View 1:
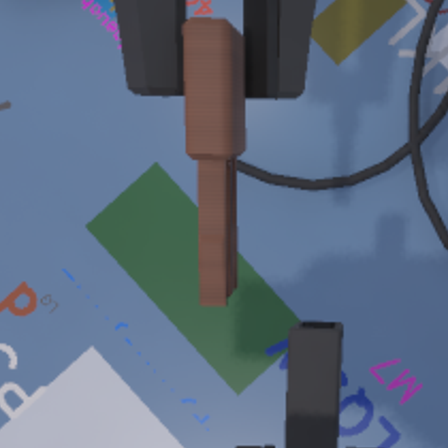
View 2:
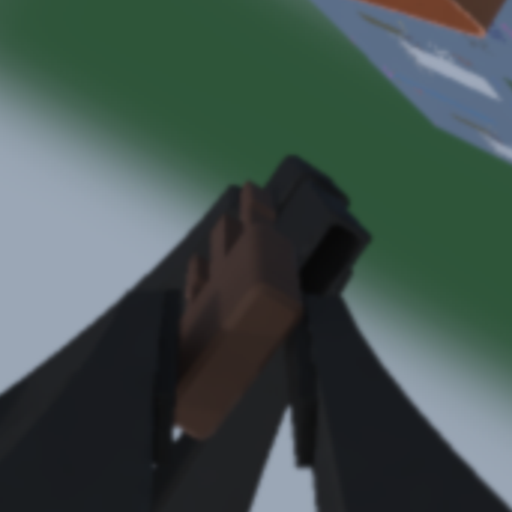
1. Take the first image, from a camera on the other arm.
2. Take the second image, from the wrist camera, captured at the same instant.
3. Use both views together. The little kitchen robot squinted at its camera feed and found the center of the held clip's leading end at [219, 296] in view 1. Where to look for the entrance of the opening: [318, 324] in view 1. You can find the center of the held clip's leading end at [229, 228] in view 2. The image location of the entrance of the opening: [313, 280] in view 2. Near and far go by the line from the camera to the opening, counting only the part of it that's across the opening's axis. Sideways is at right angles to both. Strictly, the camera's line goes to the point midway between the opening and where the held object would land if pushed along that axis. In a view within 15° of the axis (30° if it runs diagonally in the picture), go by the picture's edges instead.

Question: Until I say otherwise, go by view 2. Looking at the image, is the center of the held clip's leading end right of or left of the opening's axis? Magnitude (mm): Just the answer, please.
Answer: 8 mm left
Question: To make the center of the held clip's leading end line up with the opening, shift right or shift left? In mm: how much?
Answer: 8 mm right
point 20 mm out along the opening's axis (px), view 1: [322, 207]
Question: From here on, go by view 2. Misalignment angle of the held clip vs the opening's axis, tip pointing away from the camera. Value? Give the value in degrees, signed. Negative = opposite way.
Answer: -4.0
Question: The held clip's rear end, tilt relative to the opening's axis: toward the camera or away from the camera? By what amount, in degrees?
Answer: 4.0° away
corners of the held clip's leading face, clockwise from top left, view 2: [247, 178], [271, 193], [212, 276], [188, 262]
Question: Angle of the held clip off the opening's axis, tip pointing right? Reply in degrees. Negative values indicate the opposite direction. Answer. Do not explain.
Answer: 9.2
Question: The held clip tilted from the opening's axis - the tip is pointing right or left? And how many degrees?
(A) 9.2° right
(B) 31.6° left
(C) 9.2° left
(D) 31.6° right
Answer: A
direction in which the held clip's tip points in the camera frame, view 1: [-0.02, 0.96, 0.28]
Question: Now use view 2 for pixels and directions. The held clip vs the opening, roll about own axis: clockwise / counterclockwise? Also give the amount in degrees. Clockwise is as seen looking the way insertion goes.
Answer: 1.6° counterclockwise
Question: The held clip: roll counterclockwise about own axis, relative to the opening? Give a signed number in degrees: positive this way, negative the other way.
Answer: 1.6
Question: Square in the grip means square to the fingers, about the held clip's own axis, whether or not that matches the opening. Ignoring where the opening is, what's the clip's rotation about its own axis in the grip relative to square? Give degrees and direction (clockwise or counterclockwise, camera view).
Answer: 31.4° clockwise
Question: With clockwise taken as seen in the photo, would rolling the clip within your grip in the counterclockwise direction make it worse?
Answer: No
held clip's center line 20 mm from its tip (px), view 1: [218, 178]
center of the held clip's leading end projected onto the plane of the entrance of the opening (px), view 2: [226, 221]
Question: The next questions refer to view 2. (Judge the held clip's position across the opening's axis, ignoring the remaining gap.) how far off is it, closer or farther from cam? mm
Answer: closer, 16 mm
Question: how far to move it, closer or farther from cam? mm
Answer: farther, 16 mm
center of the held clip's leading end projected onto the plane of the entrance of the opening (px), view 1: [219, 320]
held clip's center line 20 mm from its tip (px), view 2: [230, 282]
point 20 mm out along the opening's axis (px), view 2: [338, 320]
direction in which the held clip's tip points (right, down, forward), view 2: [-0.01, -0.36, 0.93]
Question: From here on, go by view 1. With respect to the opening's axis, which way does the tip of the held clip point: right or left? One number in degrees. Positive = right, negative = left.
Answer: 1.7
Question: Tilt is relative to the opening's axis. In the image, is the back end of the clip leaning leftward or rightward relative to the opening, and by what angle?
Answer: Leftward, 1.7°
